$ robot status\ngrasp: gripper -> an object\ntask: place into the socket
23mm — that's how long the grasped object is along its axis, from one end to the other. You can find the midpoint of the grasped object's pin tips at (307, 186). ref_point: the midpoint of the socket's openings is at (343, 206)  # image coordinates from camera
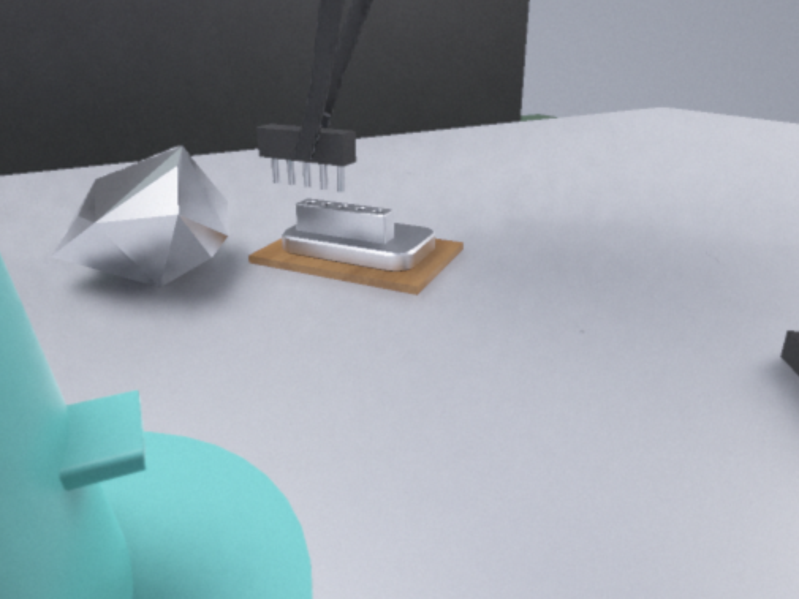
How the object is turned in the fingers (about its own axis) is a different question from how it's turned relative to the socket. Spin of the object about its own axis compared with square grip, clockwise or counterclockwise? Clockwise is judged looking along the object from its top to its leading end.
Clockwise
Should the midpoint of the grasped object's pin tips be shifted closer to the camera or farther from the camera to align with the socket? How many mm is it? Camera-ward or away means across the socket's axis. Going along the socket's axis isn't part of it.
Can't tell exactly from this view: probably between 0.0 mm and 10.0 mm farther. I'd look again from closer, or from another side.
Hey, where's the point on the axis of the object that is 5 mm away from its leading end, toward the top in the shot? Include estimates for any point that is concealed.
(307, 174)
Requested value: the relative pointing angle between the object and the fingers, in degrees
20°
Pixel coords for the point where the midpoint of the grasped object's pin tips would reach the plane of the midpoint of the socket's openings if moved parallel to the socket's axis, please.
(309, 210)
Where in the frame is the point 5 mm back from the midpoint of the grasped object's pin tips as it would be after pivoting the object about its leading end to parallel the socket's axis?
(307, 174)
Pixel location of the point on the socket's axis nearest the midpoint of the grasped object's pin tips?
(343, 183)
